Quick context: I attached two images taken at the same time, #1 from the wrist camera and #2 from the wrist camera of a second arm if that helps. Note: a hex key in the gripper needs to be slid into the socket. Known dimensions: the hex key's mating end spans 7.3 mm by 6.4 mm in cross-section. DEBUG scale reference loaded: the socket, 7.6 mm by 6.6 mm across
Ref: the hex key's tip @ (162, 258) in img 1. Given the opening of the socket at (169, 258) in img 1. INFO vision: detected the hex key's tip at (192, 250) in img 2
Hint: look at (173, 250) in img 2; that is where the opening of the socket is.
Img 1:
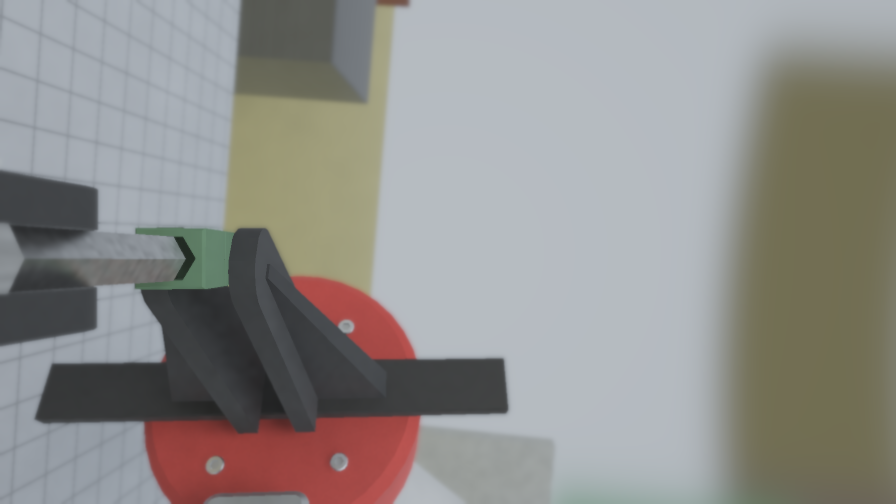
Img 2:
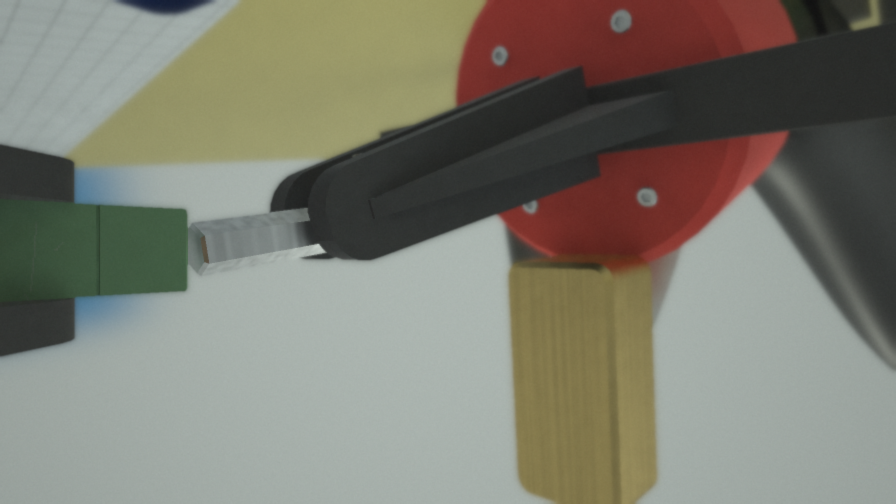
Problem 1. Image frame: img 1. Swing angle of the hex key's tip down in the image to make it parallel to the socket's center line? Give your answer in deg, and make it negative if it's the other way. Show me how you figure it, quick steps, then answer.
Tip at (162, 258)
20 mm back along its center line: (59, 258)
If it were straight, that would be at (87, 259)
The difference has a component of 0.6 px up in the image
At about 9.09 px/mm, that's 0.6 / 9.09 = 0.1 mm
Its back end leans asin(0.1 / 20) = 0° that way
Answer: 0
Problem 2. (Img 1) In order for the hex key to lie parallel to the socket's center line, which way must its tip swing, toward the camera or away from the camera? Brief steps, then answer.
If it were straight, the hex key would be seen about 22° from end-on
It's seen about 31° from end-on
Its back end leans 31 - 22 = 9° away from the camera, so its tip points toward the camera
Answer: away
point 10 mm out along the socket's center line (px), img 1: (138, 258)
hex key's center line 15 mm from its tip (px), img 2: (291, 234)
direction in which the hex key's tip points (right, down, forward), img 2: [-0.67, 0.16, -0.73]
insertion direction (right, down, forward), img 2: [-0.68, 0.00, -0.74]
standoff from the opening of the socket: 2.4 mm
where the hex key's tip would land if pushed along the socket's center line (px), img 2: (174, 250)
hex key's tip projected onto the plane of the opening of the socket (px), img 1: (169, 258)
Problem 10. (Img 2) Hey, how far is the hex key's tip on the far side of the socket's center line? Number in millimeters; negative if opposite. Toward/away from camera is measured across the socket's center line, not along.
-0.1
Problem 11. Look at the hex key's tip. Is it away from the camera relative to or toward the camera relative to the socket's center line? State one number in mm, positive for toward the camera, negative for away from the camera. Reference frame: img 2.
0.1
